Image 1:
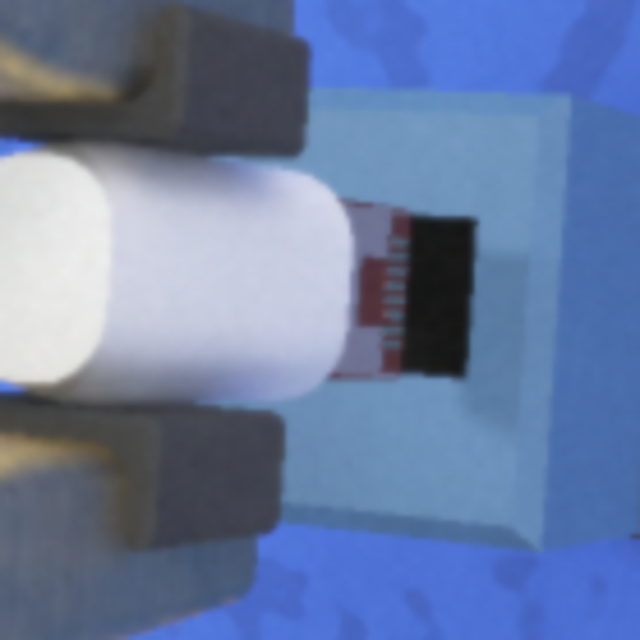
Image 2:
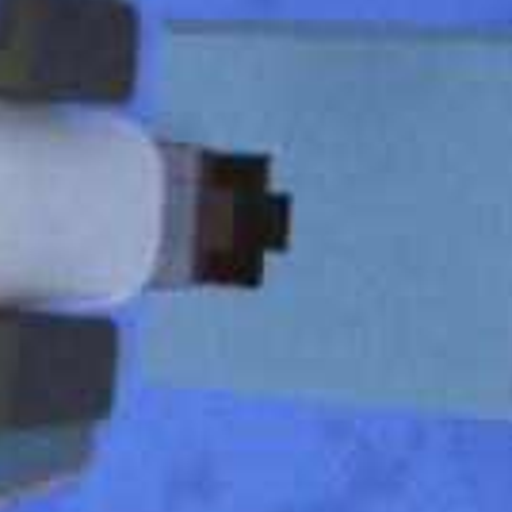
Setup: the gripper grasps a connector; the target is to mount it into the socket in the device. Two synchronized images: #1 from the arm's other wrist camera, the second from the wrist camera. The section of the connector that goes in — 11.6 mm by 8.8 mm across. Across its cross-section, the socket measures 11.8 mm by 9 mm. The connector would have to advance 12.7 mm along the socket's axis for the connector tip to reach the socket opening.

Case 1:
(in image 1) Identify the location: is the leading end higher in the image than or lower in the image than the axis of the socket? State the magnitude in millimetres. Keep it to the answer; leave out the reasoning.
0.0 mm
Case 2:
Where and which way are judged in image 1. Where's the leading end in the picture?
(362, 291)
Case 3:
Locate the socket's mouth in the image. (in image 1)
(429, 295)
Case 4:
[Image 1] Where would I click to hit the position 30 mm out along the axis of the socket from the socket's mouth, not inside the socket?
(254, 284)
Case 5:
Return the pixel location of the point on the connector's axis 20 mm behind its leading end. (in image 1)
(236, 282)
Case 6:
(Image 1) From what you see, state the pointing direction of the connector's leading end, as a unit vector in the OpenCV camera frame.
[0.43, 0.04, 0.90]
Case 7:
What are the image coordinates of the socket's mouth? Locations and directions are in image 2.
(230, 219)
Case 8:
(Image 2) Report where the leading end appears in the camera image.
(172, 215)
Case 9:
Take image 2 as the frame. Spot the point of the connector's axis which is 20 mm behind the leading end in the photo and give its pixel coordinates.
(67, 208)
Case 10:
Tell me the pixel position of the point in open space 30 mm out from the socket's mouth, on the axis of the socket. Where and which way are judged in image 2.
(84, 209)
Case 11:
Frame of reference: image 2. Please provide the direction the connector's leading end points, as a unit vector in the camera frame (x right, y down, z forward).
[0.43, 0.04, 0.90]
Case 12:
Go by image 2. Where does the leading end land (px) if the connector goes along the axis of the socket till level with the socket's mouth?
(229, 219)
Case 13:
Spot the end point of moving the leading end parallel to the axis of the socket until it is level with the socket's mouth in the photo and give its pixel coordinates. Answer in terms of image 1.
(430, 295)
